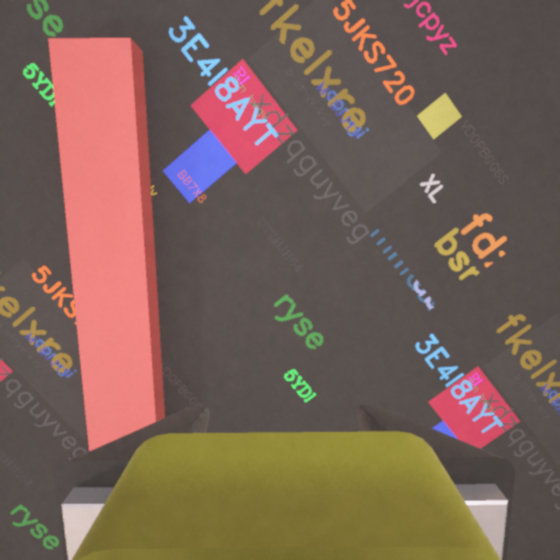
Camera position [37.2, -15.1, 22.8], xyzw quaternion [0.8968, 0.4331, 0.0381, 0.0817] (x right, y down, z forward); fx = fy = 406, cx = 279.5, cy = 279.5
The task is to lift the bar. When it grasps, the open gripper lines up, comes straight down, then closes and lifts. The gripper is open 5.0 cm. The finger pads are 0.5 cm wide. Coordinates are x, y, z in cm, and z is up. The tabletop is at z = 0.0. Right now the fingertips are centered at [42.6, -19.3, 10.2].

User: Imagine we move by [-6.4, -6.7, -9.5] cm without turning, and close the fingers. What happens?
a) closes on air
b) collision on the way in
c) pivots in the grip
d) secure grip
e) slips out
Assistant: d
